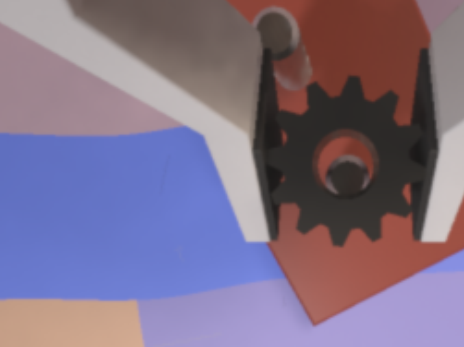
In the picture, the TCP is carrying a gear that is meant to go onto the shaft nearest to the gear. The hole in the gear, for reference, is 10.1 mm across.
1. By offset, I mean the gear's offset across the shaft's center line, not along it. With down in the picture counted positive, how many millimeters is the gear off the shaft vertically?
-2 mm

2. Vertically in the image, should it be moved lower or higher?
Lower
